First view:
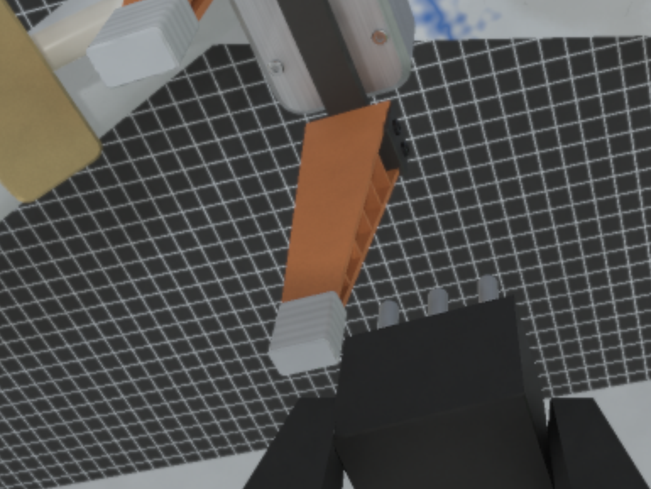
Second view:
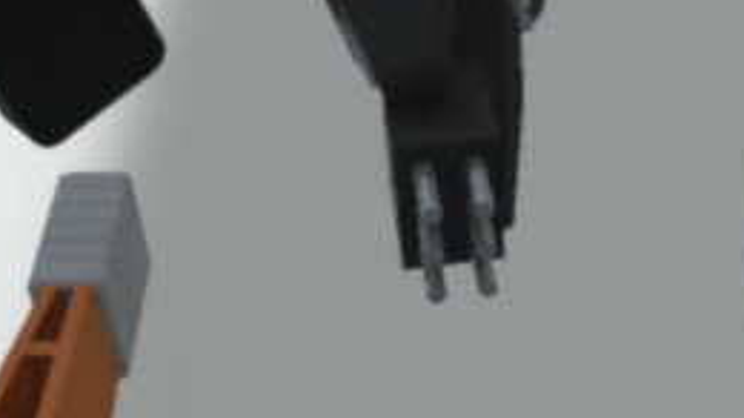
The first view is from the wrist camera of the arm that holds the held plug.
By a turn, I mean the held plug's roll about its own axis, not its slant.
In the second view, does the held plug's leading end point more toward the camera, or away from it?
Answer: toward
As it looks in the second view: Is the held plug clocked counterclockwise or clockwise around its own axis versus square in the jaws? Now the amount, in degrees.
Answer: clockwise, 17°
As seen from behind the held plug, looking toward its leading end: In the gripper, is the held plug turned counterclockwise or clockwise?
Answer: counterclockwise
